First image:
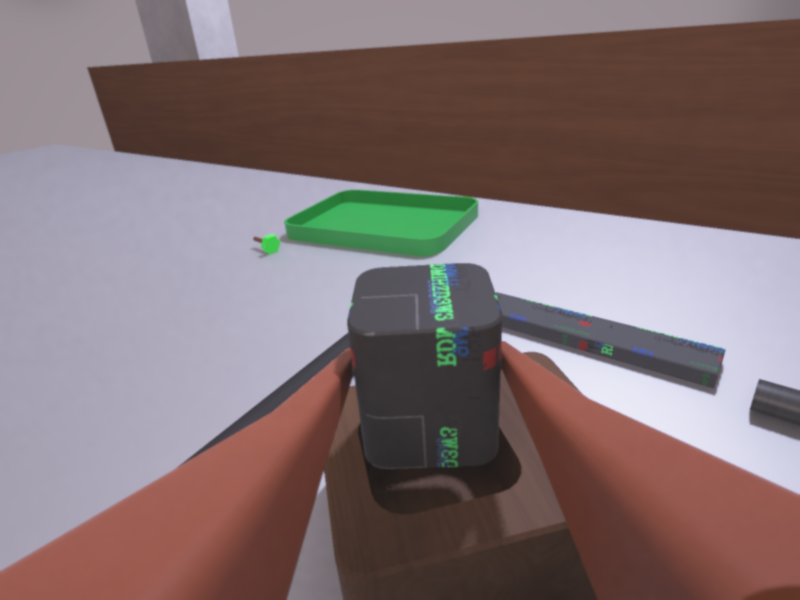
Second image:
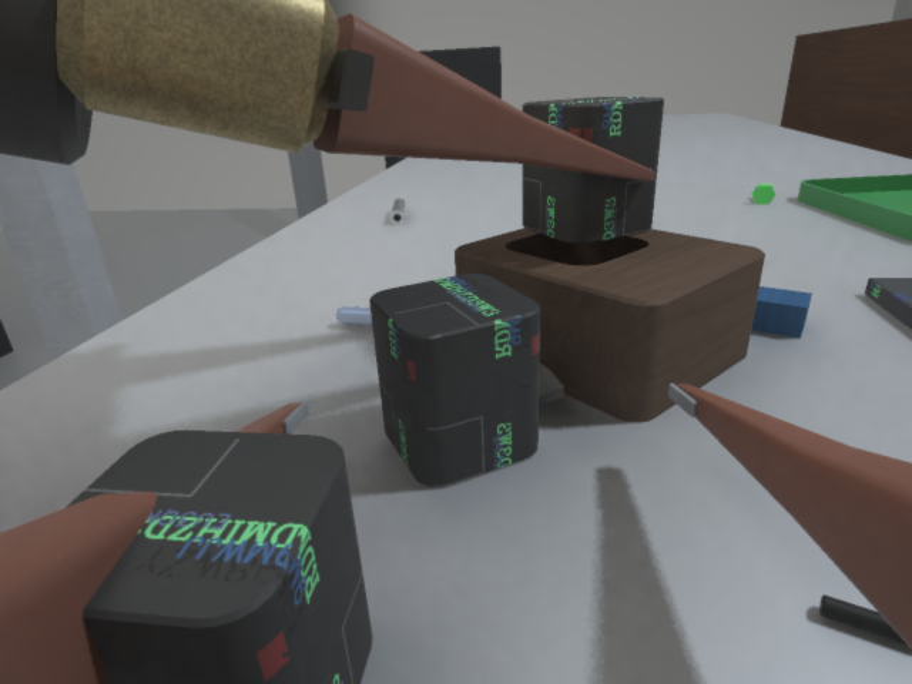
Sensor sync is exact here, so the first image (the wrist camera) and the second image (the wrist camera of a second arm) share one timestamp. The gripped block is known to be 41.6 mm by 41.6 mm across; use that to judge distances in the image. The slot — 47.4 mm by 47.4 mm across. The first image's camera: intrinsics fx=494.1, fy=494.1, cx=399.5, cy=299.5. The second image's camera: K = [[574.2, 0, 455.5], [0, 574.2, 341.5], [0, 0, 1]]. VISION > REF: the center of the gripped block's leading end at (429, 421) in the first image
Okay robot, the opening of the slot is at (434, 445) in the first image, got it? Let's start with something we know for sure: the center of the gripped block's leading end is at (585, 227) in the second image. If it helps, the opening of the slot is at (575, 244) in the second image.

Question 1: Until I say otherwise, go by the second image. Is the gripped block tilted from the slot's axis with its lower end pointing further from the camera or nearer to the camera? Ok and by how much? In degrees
0°
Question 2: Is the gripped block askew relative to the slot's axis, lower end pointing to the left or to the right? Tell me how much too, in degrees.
0°
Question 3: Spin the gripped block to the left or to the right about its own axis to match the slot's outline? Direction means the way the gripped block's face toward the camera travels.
right
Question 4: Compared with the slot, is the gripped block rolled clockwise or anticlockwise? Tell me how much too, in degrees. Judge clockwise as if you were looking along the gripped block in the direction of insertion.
14° clockwise
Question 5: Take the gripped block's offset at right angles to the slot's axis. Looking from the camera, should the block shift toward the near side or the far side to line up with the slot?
Near side
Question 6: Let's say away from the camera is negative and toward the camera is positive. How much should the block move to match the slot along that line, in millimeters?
+4.3 mm
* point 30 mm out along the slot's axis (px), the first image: (431, 371)
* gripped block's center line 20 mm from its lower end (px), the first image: (426, 372)
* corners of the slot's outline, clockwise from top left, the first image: (353, 414), (476, 388), (534, 484), (377, 522)
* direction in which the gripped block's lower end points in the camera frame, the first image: [0.07, 0.88, 0.47]
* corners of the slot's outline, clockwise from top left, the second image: (493, 246), (568, 224), (660, 242), (585, 269)
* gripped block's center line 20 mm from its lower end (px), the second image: (587, 177)
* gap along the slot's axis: 5.8 mm
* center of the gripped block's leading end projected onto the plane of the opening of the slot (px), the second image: (584, 241)
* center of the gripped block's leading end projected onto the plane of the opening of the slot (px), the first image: (430, 434)
